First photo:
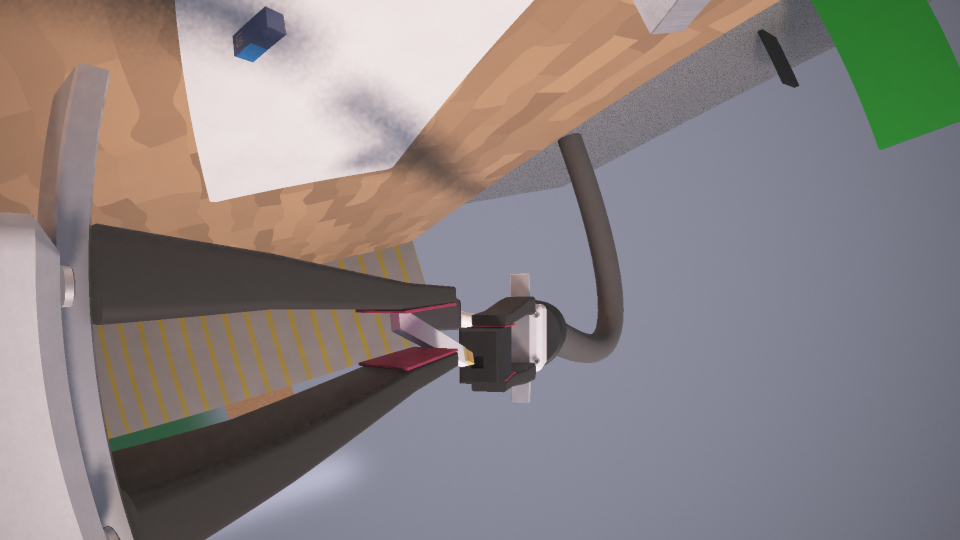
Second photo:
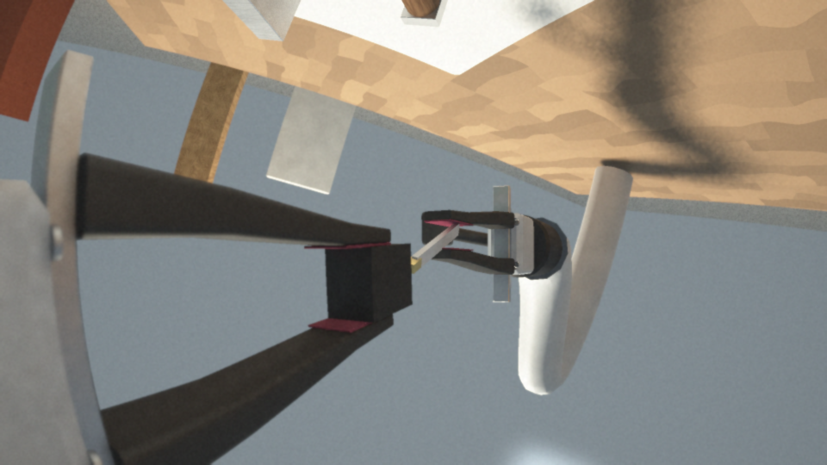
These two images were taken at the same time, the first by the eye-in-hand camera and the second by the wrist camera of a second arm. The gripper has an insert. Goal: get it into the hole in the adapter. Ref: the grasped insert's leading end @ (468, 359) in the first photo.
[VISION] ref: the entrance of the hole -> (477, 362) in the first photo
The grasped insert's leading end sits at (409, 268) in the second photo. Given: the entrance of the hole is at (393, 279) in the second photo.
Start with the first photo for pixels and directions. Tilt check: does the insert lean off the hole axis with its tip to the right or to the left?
right
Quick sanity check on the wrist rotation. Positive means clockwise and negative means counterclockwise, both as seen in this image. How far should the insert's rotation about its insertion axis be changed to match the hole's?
15°
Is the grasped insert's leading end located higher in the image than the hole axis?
yes
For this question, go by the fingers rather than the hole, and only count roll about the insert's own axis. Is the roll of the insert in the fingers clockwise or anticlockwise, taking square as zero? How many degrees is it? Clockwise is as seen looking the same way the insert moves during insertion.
16° anticlockwise
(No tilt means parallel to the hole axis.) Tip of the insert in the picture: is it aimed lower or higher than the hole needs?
lower
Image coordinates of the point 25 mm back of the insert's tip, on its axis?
(442, 345)
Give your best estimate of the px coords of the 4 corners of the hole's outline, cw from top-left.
(471, 356), (483, 356), (483, 368), (471, 368)
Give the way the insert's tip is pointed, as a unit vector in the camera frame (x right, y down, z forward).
[0.34, 0.38, 0.86]
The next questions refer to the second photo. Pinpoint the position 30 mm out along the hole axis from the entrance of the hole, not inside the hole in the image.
(419, 272)
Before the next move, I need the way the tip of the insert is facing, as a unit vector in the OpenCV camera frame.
[-0.47, 0.32, -0.83]
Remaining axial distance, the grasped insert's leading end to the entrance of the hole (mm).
17.8 mm
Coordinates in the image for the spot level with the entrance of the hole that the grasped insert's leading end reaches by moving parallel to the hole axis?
(392, 271)
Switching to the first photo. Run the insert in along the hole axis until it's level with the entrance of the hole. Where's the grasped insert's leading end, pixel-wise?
(478, 355)
